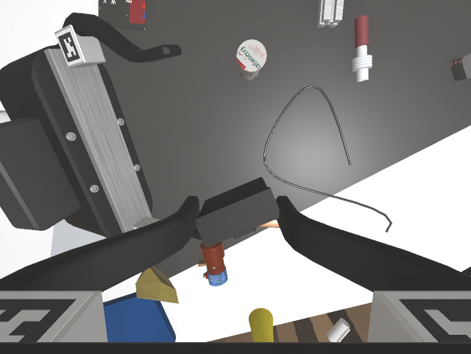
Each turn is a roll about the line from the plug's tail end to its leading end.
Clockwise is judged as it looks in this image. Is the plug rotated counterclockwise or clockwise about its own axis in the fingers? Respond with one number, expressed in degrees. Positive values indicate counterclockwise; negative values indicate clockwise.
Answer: 23.4
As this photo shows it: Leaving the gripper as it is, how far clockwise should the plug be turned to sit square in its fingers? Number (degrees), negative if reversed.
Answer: 23.4
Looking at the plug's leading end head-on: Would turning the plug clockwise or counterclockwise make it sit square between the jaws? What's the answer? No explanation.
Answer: counterclockwise
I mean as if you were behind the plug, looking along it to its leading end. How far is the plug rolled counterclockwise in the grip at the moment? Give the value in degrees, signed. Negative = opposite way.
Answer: 23.4
